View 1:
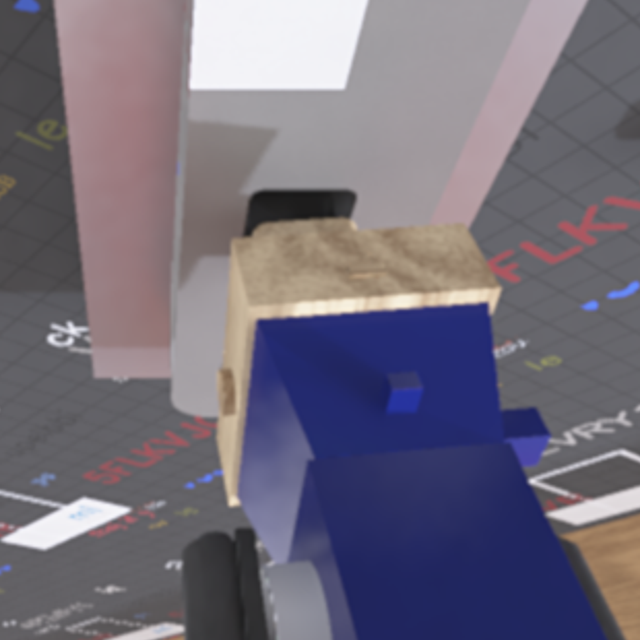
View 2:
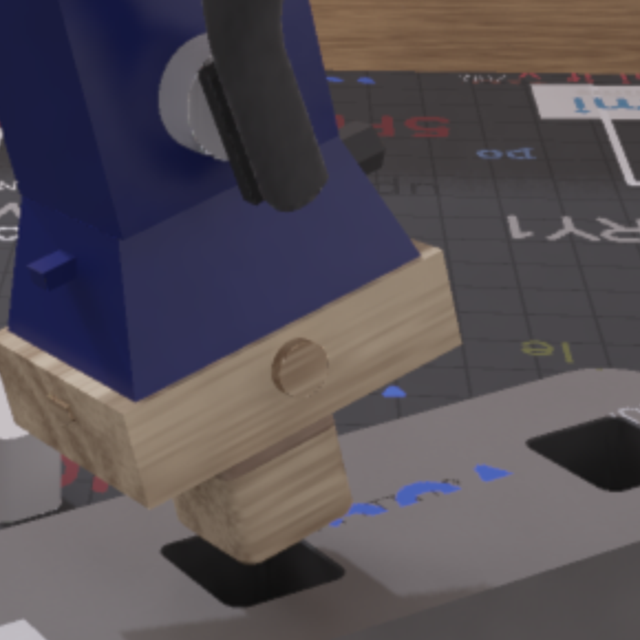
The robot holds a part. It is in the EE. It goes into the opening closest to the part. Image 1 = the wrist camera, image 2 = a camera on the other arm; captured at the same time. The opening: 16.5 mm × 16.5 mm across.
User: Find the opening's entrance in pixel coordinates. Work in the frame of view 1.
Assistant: (297, 221)
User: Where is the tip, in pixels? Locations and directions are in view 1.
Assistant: (299, 256)
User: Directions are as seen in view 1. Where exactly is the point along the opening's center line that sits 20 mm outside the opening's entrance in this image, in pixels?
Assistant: (311, 328)
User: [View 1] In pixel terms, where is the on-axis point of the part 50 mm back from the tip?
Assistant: (395, 543)
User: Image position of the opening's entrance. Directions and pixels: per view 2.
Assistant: (251, 561)
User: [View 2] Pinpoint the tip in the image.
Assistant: (265, 515)
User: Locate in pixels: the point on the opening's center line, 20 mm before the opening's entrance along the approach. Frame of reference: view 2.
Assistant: (256, 412)
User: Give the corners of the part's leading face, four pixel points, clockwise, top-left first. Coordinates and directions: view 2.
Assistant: (177, 522), (279, 467), (356, 509), (250, 567)
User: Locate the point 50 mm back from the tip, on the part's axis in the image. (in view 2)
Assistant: (169, 140)
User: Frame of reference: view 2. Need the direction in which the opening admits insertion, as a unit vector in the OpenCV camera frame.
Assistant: [0.04, 0.92, 0.38]
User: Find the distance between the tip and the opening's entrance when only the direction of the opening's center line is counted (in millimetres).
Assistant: 5.8 mm
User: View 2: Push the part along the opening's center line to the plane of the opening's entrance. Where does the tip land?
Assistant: (264, 557)
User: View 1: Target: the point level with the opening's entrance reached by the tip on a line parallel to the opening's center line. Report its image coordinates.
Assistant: (295, 228)
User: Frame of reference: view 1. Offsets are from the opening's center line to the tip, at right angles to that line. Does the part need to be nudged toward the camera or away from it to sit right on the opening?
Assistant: Toward it
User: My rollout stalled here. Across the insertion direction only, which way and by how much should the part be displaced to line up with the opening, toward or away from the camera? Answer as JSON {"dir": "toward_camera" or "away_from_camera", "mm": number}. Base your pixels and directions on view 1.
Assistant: {"dir": "toward_camera", "mm": 1.7}
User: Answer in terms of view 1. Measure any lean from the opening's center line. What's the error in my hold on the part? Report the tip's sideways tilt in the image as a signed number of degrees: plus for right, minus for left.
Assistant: -8°
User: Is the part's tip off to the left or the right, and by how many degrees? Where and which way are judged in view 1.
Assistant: The left, 8°
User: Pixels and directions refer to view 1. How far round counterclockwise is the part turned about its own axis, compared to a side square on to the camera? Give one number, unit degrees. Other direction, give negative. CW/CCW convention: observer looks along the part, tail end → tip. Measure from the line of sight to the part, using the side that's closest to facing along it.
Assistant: -19
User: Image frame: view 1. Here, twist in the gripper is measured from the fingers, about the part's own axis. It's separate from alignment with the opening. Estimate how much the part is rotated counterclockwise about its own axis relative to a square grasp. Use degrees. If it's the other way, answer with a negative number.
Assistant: +1
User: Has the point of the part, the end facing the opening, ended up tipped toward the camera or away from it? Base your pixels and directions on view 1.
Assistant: Away from it
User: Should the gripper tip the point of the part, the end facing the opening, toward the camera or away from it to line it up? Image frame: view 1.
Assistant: Toward the camera
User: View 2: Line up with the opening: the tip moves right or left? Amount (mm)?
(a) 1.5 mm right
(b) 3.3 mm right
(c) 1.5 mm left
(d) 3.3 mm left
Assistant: c
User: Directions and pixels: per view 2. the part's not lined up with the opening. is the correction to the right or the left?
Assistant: to the left
